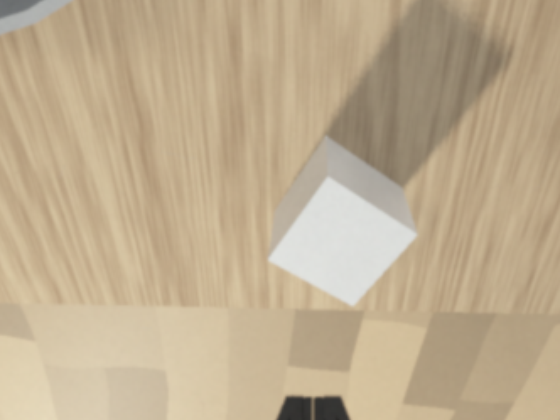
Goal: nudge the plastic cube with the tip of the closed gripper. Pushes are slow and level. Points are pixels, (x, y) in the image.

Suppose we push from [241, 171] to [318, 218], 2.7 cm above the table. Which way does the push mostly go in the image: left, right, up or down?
right

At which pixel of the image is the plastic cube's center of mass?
[339, 221]

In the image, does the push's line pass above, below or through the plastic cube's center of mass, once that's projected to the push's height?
Through it

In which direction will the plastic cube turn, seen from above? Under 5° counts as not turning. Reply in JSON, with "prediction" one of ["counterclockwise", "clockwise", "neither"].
{"prediction": "neither"}
